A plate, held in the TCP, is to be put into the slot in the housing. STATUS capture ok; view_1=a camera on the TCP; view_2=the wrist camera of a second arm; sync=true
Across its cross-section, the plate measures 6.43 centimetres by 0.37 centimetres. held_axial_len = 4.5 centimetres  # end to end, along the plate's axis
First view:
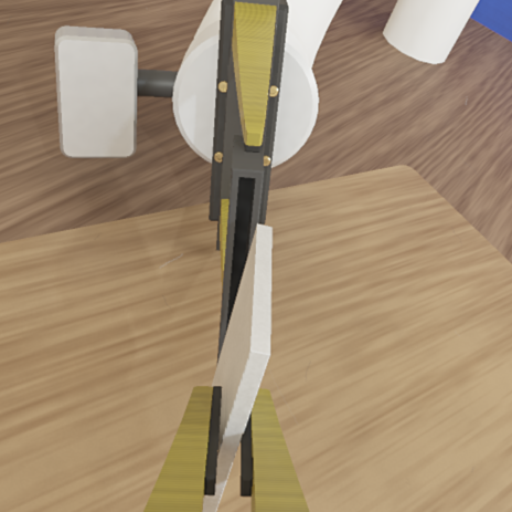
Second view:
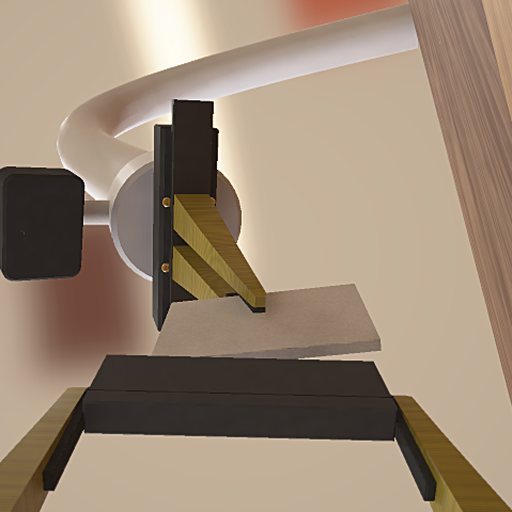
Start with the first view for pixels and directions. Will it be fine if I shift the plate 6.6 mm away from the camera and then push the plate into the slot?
No. That move goes the wrong way. Tilt the plate's back end 2° right, pivoting on its leading end. Turn it 8° counterclockwise, as seen from its back end. Shift the plate 6.6 mm towards the camera. Then push it straight in.
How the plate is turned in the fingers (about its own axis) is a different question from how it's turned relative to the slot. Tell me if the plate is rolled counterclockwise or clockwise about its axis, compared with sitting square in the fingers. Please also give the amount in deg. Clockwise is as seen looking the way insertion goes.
Clockwise, 10°
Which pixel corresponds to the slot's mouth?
(237,283)
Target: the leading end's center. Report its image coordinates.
(235,324)
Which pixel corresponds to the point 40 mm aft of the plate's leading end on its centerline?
(225,444)
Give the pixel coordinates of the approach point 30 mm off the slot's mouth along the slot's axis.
(235,355)
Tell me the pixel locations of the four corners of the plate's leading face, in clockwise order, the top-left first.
(257,223), (271,226), (218,405), (206,403)
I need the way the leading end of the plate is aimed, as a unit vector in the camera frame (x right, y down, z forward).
[0.02, -0.54, 0.84]
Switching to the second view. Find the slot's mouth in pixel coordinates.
(239,371)
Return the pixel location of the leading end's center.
(263,356)
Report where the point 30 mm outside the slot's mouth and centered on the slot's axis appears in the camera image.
(239,327)
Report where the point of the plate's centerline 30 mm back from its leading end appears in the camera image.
(262,314)
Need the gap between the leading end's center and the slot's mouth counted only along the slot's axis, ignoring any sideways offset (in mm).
9.9 mm
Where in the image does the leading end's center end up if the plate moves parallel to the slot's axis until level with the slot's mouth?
(265,372)
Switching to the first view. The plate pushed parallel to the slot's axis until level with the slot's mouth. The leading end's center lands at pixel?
(236,302)
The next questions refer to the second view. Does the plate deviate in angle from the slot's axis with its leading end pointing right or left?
Left
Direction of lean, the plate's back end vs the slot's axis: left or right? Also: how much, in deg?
Right, 2°
